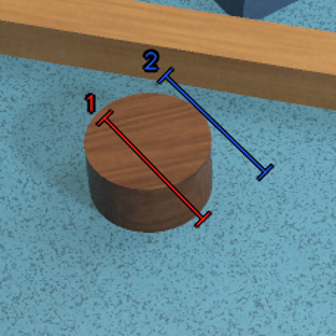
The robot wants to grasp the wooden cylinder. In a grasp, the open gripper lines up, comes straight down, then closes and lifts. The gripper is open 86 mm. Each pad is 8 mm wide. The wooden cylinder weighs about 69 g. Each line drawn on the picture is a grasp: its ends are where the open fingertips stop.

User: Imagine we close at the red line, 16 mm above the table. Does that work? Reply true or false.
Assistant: true
